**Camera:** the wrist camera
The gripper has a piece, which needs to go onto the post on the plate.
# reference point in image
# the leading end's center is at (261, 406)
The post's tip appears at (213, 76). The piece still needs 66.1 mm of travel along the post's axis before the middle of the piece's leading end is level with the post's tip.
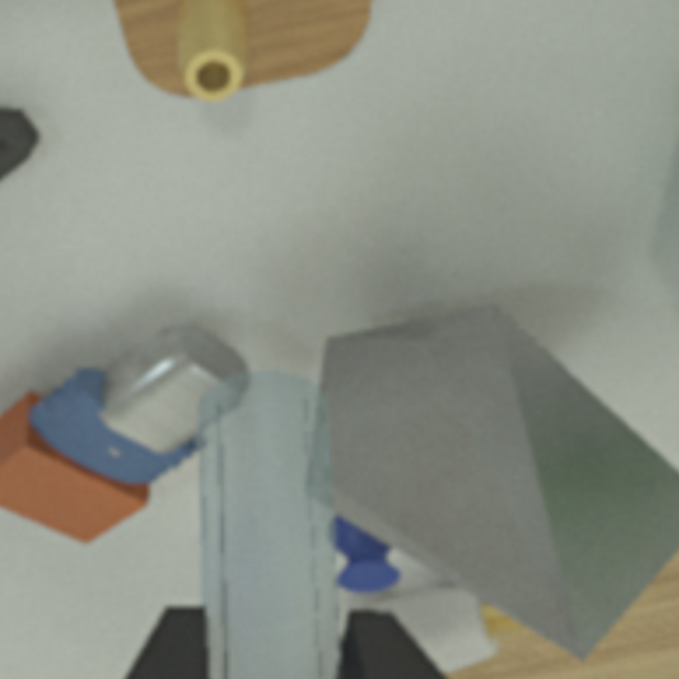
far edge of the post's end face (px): (214, 101)
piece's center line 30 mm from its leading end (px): (269, 607)
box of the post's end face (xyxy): [185, 51, 241, 101]
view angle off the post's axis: 37 deg
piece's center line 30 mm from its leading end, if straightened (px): (266, 598)
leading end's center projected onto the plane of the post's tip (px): (253, 78)
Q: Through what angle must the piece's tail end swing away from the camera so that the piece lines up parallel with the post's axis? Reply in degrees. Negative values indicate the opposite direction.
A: -6
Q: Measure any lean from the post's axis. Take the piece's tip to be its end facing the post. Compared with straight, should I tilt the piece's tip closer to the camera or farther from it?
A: Farther from the camera.
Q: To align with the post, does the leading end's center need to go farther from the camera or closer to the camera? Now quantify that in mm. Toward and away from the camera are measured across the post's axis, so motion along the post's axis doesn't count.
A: closer, 0.8 mm
